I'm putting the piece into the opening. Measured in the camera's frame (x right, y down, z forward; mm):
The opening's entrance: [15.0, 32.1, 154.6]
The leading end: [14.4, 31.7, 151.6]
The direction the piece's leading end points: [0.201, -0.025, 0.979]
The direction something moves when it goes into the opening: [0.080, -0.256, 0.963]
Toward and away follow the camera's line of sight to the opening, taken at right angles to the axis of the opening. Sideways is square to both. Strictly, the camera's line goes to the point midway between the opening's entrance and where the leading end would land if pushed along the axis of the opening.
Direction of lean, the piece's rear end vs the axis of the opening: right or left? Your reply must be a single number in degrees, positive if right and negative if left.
-6

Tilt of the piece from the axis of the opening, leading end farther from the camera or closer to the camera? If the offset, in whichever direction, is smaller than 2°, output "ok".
Farther

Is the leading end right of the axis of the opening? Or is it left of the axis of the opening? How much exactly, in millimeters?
Left, 0.3 mm

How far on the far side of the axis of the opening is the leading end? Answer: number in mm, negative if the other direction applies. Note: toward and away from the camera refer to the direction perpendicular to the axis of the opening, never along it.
-1.1
